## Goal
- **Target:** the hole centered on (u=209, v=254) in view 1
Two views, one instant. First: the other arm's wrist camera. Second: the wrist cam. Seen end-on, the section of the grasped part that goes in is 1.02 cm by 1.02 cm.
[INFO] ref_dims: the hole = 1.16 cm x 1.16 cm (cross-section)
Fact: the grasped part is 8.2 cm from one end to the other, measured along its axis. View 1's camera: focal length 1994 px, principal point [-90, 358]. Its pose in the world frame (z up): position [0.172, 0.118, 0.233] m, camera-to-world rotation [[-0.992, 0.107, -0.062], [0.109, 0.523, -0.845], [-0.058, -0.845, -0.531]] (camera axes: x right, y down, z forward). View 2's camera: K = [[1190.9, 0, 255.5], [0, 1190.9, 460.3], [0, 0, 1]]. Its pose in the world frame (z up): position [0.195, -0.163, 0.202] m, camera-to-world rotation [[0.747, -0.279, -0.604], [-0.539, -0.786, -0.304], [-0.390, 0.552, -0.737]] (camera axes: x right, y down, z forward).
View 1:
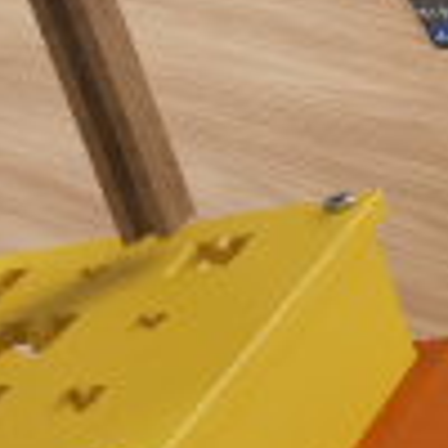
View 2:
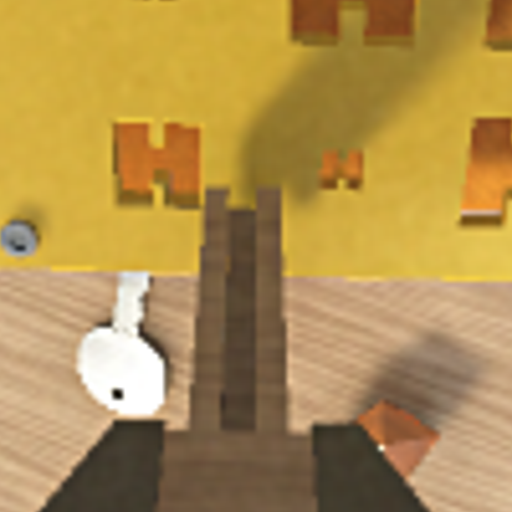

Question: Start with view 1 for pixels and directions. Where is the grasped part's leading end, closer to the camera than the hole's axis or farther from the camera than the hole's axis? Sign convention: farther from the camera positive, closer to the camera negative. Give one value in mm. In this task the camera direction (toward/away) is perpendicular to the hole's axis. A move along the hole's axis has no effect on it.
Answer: 11.3
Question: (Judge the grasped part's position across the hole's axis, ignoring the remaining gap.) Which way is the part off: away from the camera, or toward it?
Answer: away
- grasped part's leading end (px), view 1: [160, 230]
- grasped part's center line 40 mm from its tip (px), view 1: [80, 19]
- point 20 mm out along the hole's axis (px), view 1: [170, 148]
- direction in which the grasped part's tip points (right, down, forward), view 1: [0.38, 0.88, 0.29]
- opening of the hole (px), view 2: [159, 165]
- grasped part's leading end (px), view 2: [242, 219]
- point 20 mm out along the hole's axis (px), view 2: [147, 232]
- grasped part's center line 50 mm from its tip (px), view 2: [238, 440]
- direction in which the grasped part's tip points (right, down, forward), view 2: [0.00, -0.62, 0.78]
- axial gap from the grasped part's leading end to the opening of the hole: 3.5 mm
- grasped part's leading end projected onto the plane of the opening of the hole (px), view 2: [242, 208]
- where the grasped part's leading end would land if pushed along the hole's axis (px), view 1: [167, 248]
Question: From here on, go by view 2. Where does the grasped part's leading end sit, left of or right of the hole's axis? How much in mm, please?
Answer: right, 12.1 mm
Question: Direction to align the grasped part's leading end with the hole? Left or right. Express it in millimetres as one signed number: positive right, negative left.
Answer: -12.1
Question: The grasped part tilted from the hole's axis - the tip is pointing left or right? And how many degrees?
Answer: left, 1°
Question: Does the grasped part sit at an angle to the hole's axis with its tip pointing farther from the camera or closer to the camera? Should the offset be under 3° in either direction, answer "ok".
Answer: ok
